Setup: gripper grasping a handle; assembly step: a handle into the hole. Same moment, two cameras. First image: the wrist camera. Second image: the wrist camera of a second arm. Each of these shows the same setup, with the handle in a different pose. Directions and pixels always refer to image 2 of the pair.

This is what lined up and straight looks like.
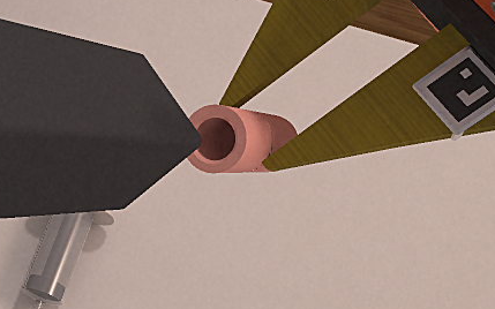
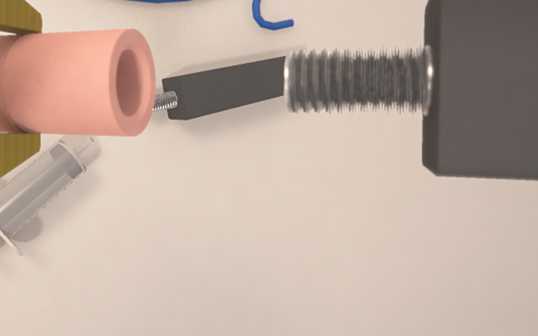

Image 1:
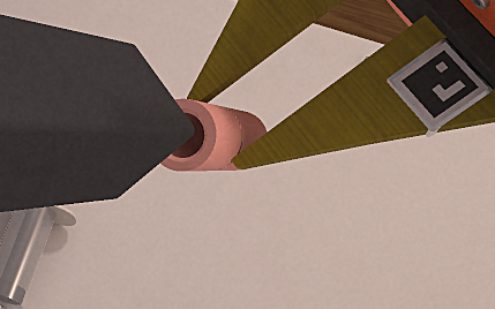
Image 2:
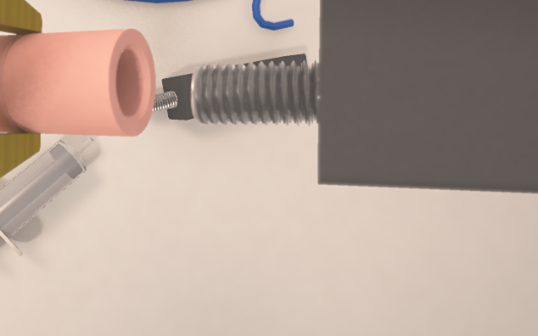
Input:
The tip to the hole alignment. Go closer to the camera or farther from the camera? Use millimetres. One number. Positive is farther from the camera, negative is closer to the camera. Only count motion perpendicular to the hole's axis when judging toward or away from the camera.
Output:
1.2
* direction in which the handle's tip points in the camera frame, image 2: [-0.94, -0.01, 0.34]
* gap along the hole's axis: 12.0 mm
